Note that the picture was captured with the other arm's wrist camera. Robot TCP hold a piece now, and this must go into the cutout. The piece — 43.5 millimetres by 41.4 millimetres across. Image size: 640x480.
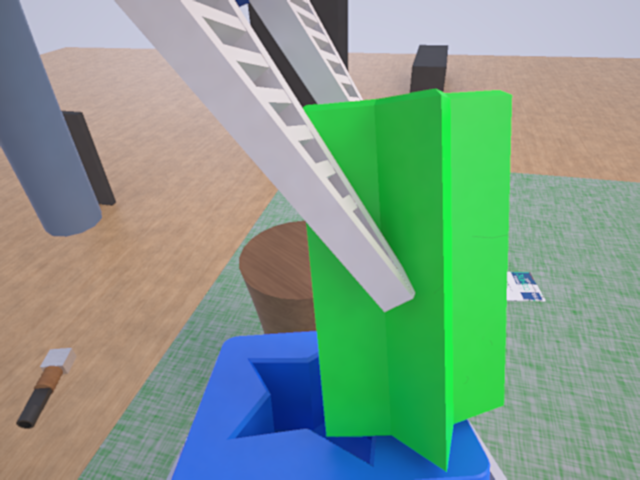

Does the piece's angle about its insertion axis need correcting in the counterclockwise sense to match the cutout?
Yes.
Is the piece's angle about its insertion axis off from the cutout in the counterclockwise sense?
No.
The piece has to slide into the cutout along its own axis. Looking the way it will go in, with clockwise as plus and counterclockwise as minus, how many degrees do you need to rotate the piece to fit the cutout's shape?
-11°
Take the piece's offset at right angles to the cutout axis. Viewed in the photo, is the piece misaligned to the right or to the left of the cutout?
Right
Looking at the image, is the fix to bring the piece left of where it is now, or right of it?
The fix is to bring it left.
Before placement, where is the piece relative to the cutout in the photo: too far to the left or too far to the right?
It's too far to the right.
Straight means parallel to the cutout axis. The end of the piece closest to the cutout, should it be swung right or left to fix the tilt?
It should be swung left.
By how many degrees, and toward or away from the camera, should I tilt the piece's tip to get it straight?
2 degrees, away from the camera.
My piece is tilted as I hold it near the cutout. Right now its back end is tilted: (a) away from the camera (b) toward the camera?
a
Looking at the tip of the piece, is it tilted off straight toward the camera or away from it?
Toward
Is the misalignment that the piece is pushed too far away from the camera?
No
